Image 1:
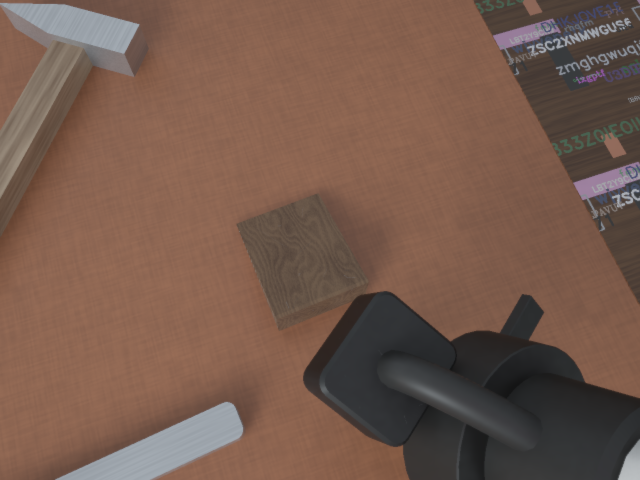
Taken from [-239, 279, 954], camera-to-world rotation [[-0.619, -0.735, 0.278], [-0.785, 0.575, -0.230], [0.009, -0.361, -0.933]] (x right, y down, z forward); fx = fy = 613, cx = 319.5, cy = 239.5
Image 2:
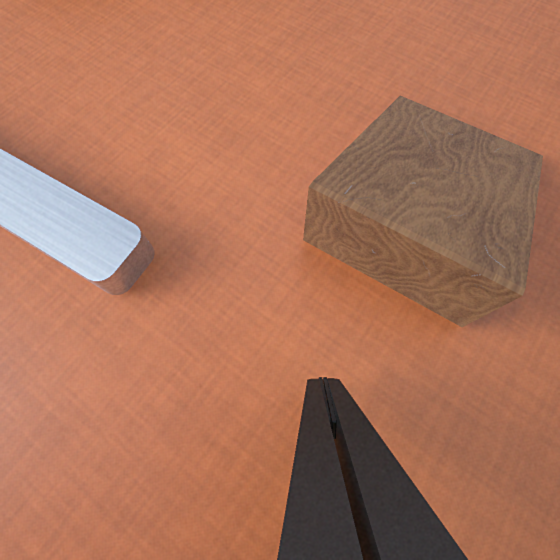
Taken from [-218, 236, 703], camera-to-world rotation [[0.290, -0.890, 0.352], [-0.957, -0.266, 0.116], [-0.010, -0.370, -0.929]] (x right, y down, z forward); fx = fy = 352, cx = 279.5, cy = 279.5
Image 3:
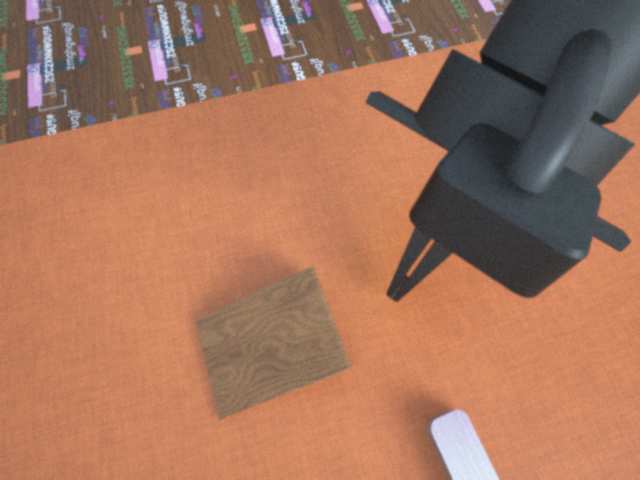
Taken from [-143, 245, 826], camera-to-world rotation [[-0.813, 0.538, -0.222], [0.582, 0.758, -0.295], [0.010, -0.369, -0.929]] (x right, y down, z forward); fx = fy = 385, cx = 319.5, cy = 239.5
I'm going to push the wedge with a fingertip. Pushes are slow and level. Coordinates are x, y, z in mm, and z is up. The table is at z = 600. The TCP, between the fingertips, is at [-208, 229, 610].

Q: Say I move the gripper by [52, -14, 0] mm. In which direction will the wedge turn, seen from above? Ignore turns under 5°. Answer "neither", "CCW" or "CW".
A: neither

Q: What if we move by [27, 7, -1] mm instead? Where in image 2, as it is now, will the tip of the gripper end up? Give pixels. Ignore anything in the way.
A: [321, 285]

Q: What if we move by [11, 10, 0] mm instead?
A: [297, 334]
